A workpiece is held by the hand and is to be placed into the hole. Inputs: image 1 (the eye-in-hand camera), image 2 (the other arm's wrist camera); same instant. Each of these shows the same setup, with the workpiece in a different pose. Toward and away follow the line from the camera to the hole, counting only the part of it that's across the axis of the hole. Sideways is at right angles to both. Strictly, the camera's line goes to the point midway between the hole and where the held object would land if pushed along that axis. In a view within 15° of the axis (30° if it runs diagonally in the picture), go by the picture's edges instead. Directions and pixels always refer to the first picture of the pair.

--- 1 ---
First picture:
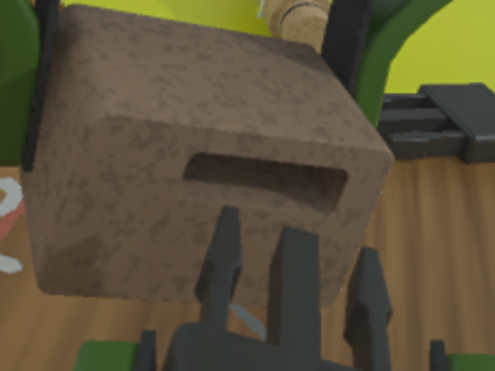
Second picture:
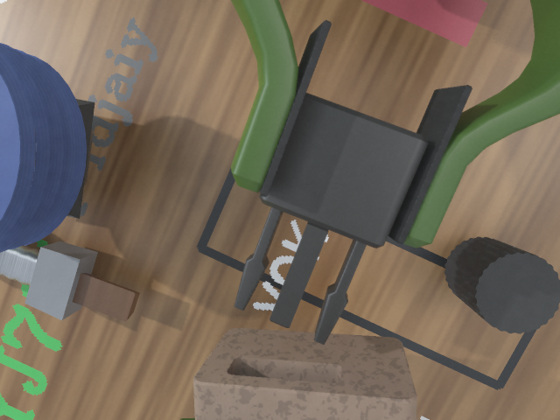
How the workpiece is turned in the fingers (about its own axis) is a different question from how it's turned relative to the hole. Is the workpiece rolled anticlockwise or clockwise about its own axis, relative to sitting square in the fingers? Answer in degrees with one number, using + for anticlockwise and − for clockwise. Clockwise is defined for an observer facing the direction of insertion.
-17
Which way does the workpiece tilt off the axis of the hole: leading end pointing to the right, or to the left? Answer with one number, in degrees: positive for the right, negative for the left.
+17
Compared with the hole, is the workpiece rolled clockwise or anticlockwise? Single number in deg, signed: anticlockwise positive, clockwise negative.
+2
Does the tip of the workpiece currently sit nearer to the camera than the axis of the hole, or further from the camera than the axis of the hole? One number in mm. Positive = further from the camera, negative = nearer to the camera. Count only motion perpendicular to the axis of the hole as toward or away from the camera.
+2
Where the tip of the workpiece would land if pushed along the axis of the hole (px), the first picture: (267, 196)

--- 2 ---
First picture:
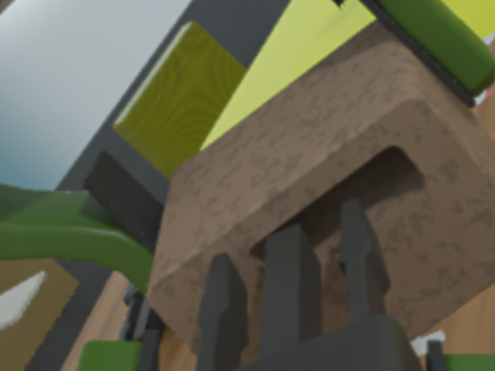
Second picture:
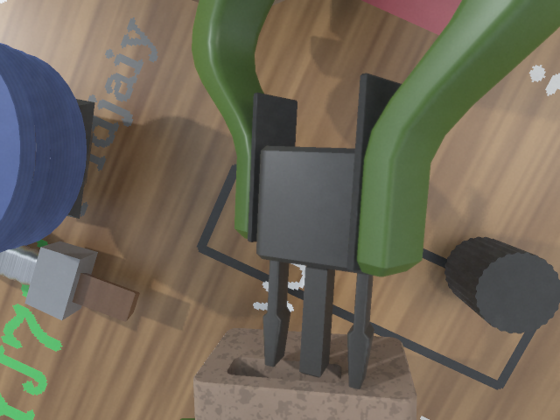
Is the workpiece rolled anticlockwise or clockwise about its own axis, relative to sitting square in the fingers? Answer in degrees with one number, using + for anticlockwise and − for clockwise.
+26
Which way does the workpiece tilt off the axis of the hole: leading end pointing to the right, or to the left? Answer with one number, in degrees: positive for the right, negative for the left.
+2
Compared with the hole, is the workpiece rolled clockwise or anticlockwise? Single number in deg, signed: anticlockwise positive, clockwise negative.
-13
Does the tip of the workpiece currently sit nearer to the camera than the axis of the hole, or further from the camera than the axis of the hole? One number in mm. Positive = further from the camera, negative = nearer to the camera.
+3
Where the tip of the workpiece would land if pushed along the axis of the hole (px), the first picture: (293, 244)

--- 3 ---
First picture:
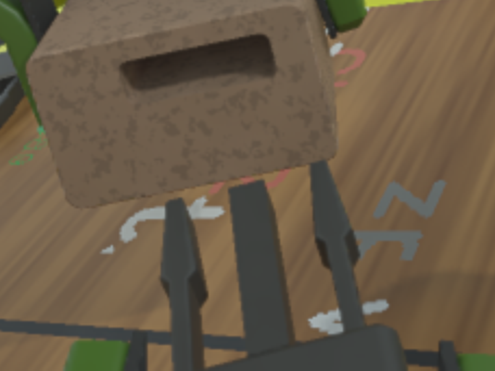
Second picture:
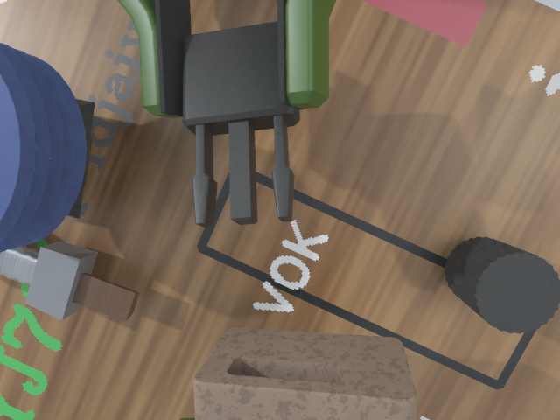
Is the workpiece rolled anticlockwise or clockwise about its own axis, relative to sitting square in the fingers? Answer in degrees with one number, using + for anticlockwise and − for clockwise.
+13
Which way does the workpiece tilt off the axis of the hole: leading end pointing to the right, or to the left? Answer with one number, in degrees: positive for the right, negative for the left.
-12
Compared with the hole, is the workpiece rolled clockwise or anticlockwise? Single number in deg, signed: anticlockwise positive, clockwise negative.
+1
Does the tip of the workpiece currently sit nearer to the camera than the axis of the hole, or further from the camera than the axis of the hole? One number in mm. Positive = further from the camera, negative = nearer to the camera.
0
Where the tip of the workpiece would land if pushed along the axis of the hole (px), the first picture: (262, 83)

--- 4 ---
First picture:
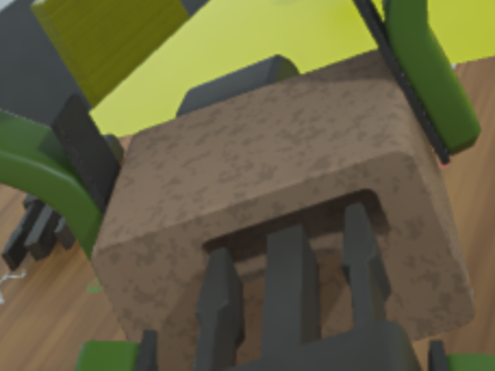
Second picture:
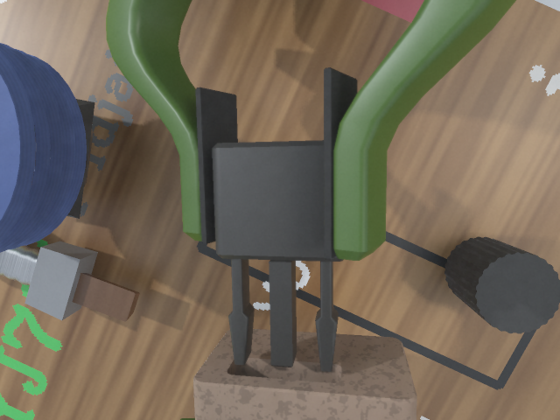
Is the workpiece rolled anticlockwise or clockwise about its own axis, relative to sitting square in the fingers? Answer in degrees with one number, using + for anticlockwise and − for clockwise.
+22
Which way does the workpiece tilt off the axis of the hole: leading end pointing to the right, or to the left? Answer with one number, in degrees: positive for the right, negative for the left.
0
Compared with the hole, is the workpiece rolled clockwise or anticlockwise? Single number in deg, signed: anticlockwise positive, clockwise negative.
0
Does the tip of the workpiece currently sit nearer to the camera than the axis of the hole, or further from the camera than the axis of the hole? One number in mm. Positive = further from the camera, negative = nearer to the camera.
0
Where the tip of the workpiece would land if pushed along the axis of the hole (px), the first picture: (293, 237)

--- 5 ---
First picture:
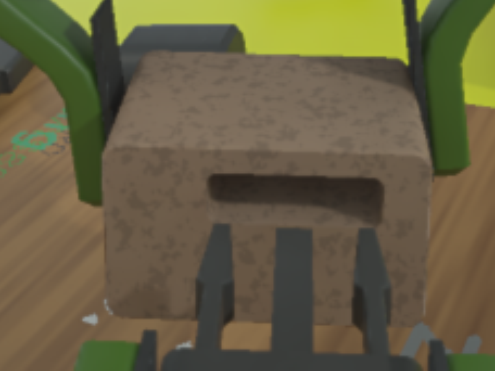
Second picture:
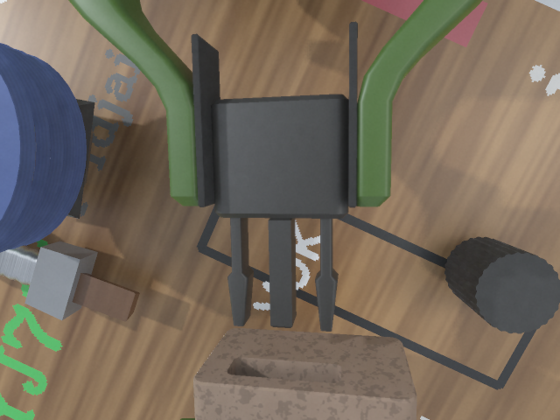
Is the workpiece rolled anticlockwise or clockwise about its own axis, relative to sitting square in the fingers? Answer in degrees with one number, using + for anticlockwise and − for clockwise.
0
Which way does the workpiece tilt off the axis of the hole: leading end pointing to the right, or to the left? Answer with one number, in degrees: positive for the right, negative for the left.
0
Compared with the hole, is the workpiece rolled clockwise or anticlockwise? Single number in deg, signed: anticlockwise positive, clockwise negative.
0
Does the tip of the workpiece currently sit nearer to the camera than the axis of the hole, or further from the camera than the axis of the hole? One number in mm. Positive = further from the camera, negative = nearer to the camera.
0
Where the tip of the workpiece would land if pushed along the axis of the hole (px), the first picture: (294, 200)
